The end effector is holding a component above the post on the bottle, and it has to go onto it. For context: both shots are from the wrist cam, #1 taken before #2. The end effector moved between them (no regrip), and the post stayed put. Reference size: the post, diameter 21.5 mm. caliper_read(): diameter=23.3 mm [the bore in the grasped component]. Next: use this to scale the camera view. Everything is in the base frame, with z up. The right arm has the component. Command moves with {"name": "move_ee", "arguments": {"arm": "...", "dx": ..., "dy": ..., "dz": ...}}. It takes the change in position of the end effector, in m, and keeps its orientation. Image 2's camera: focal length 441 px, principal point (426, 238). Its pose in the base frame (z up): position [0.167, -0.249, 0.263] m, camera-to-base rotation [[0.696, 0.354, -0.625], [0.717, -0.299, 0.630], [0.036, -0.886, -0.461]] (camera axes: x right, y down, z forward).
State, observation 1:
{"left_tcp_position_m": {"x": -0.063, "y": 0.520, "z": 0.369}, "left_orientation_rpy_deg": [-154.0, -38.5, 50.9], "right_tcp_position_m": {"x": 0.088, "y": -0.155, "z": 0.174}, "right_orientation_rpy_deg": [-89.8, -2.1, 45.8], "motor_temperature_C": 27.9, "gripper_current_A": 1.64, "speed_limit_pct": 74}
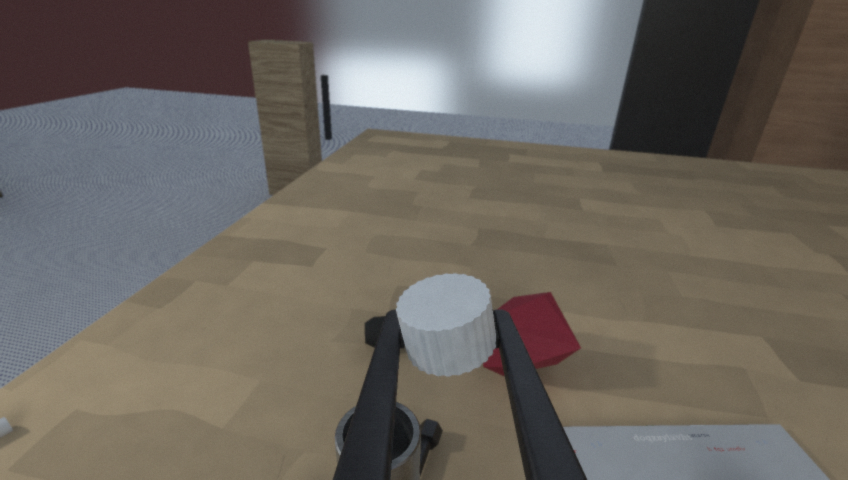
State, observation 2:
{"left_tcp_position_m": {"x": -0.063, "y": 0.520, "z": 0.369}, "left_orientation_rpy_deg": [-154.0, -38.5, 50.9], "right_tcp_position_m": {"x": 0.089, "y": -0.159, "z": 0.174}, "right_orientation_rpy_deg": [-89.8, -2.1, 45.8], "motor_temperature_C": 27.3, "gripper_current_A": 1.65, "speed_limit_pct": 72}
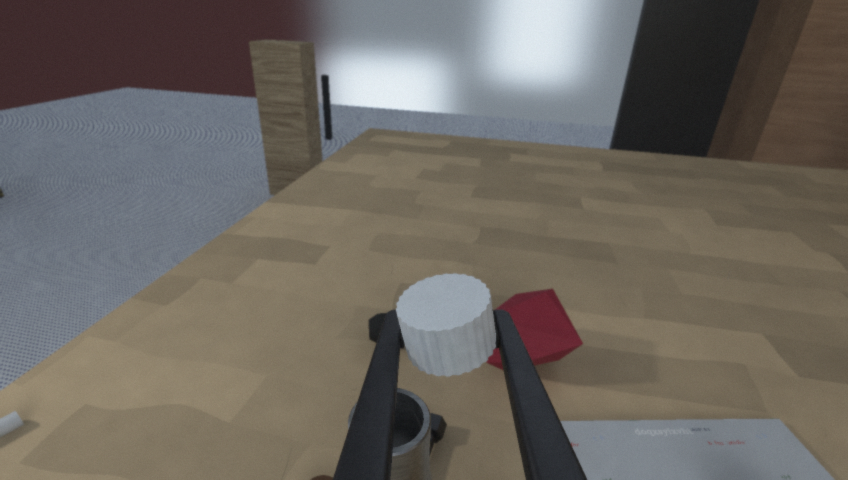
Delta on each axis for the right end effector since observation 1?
{"x": 0.001, "y": -0.004, "z": 0.000}
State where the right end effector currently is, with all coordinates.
{"x": 0.089, "y": -0.159, "z": 0.174}
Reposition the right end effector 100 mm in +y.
{"name": "move_ee", "arguments": {"arm": "right", "dx": 0.000, "dy": 0.100, "dz": 0.000}}
